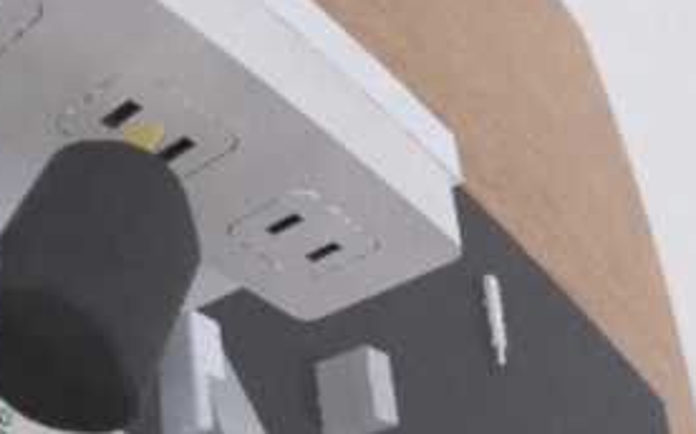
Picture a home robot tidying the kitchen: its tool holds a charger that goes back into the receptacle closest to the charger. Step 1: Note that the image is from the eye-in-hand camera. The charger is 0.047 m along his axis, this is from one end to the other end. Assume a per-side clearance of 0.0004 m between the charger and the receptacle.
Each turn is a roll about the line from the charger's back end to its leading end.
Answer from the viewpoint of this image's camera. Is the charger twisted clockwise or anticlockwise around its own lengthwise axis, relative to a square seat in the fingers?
clockwise
